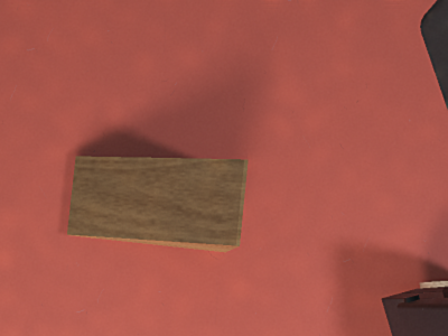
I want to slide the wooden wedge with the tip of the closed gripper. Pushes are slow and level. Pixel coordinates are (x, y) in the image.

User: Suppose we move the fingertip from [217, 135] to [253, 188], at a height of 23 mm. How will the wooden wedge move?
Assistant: It slides, and turns clockwise by about 25° (seen from above).
